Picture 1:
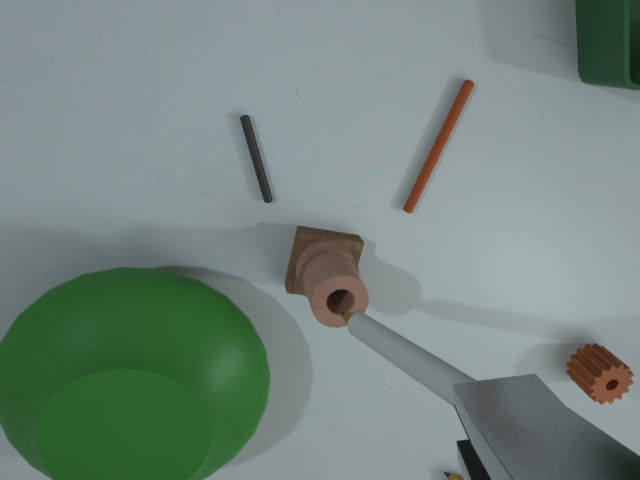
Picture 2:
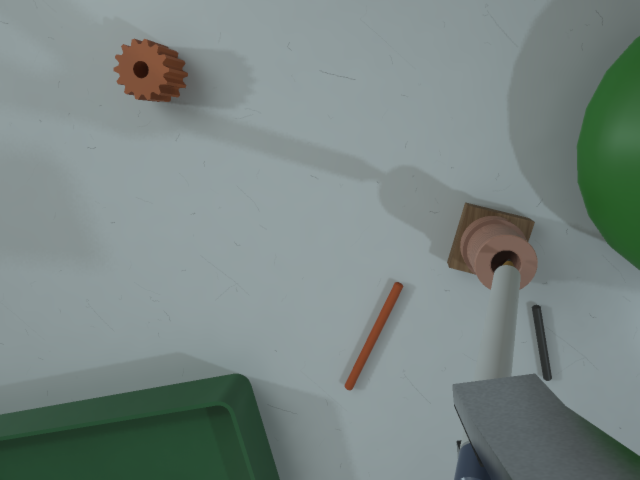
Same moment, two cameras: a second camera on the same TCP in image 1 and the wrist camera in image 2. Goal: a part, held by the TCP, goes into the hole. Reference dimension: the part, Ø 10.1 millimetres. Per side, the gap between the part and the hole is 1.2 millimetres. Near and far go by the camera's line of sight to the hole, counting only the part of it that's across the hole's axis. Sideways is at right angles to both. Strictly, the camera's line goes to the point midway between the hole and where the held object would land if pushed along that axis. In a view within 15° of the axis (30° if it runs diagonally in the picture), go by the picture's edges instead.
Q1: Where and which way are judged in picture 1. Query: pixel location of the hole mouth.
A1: (340, 302)
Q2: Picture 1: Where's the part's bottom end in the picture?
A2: (341, 313)
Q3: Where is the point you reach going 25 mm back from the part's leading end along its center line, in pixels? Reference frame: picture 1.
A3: (369, 331)
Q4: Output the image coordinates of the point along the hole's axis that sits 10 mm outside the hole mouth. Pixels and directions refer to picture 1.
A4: (345, 313)
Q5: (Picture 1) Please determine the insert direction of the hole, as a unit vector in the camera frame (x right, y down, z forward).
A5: [-0.17, -0.36, 0.92]
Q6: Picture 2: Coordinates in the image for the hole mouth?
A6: (506, 264)
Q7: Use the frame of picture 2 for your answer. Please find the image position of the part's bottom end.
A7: (509, 260)
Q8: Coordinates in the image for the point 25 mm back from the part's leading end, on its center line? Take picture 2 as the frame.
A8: (505, 287)
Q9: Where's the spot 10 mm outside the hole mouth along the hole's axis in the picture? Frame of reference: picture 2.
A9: (510, 270)
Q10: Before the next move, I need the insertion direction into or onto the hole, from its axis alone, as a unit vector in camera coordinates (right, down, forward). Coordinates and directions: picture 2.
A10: [0.15, -0.22, 0.96]
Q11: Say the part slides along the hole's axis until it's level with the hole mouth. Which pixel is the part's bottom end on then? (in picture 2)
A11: (507, 257)
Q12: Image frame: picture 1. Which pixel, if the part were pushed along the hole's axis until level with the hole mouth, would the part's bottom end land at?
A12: (339, 308)
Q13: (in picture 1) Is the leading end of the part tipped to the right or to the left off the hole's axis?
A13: Left
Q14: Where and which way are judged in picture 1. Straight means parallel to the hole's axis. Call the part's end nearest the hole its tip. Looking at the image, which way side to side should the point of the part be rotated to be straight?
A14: Right
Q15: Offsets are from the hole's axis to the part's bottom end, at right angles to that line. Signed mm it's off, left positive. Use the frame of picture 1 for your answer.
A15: 1.4 mm
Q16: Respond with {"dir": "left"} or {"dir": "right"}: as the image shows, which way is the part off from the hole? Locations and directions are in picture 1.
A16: {"dir": "left"}
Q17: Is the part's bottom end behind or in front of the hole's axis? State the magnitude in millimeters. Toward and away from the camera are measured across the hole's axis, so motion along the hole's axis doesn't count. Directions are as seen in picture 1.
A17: Behind, 2.8 mm
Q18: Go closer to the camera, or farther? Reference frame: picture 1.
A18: Closer.
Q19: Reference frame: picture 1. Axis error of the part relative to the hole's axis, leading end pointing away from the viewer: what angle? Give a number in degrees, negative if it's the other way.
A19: 5.5
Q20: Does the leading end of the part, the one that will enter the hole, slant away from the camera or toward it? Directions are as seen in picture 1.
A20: away
